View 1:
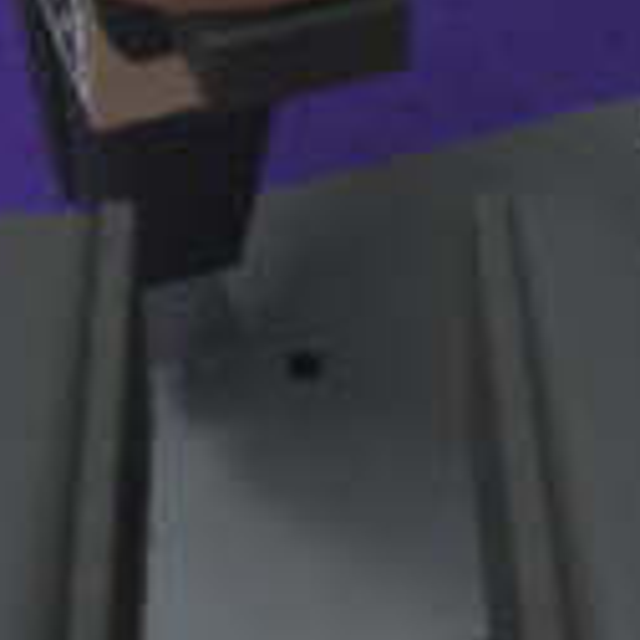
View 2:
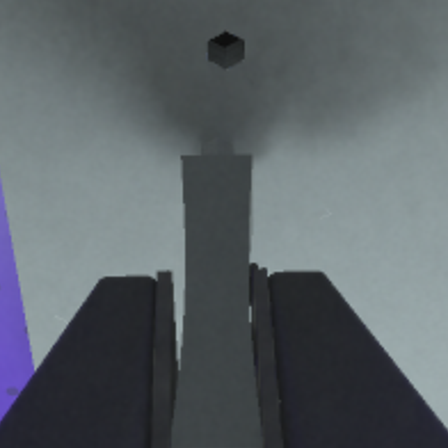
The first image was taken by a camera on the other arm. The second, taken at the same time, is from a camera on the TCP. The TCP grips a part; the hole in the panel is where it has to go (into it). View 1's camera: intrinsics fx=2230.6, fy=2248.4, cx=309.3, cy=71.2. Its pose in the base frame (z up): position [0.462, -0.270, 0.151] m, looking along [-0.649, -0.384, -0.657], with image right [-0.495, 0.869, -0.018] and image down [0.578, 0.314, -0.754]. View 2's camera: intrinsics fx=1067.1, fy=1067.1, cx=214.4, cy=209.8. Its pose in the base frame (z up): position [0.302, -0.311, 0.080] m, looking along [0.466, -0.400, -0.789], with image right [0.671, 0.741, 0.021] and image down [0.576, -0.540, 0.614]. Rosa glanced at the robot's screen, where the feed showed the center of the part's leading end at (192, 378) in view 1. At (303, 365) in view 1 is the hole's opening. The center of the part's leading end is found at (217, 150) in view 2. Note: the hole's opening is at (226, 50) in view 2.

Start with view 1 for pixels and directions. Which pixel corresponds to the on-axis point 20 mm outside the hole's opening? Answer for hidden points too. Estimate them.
(298, 213)

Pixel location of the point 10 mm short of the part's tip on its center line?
(178, 304)

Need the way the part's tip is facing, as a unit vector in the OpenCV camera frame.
[0.10, 0.75, 0.66]

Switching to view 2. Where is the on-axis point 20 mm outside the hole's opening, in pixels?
(233, 174)

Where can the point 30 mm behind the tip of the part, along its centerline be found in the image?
(217, 390)

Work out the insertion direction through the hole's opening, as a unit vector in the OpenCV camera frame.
[-0.02, -0.61, 0.79]

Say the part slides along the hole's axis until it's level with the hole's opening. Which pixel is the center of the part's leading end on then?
(217, 143)

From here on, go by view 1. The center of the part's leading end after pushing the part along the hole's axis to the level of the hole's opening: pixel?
(193, 387)

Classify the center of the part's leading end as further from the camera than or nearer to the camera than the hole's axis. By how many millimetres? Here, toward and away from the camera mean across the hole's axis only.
nearer, 2 mm

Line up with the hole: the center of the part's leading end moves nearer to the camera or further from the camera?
further

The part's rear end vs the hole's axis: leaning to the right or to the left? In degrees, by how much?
left, 4.5°

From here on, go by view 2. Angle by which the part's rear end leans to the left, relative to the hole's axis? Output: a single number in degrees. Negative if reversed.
+1.5

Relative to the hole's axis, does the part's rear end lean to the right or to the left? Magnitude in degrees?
left, 1.5°
